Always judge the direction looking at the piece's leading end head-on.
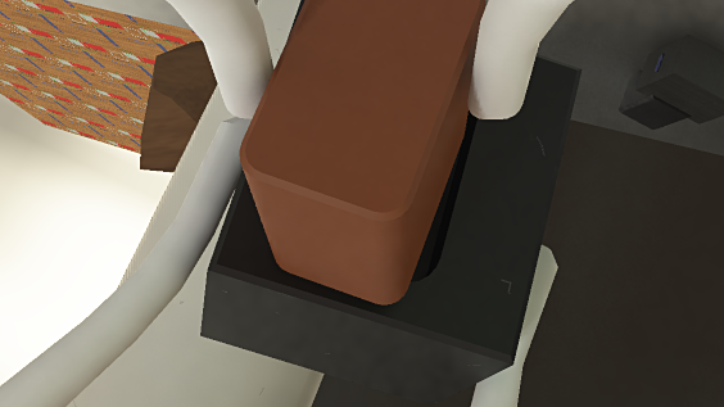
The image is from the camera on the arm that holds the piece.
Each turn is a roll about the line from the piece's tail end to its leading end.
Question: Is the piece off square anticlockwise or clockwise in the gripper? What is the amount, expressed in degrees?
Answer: Anticlockwise, 20°
